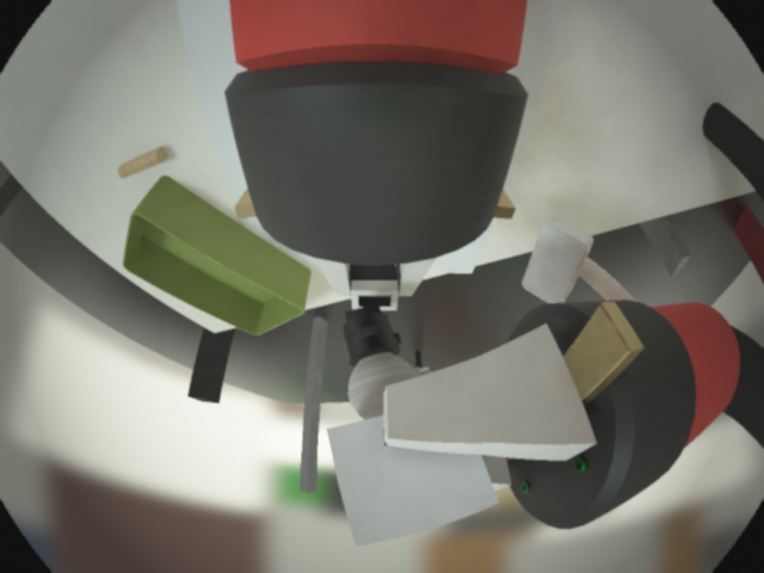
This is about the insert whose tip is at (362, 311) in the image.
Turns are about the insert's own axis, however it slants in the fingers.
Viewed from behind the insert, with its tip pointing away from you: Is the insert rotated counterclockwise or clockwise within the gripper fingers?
counterclockwise
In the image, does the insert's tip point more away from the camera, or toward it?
away
